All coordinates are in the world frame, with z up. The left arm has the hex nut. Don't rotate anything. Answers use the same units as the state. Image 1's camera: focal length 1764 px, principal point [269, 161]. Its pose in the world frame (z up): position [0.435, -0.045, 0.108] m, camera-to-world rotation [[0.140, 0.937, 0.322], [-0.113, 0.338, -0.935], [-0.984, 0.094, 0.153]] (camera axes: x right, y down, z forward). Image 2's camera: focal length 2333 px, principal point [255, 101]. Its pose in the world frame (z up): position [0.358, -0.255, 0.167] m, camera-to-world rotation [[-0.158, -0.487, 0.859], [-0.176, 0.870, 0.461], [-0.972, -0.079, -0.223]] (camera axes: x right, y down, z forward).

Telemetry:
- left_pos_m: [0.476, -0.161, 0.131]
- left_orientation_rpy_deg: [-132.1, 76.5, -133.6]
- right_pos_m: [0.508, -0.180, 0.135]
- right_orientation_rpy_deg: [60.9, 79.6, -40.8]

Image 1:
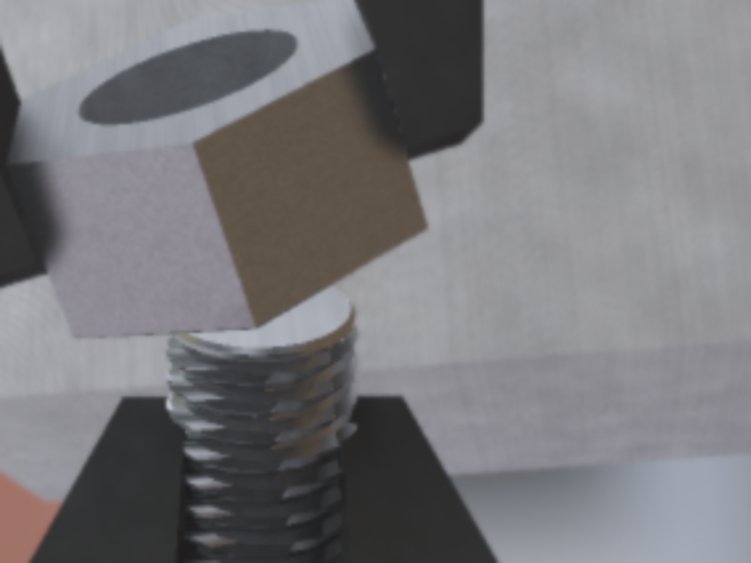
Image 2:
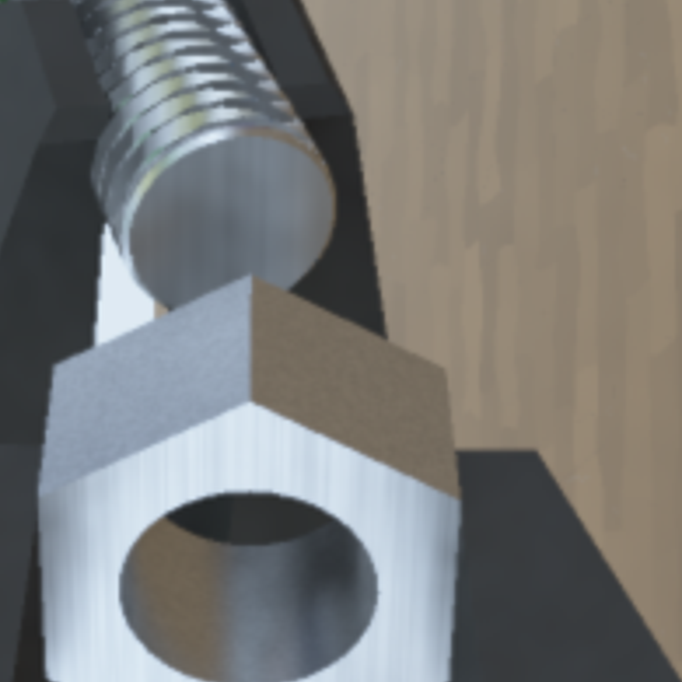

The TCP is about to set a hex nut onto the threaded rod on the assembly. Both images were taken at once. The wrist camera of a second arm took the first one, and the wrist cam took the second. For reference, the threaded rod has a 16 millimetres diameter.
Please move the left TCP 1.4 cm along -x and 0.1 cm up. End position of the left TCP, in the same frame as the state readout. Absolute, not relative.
[0.462, -0.161, 0.132]
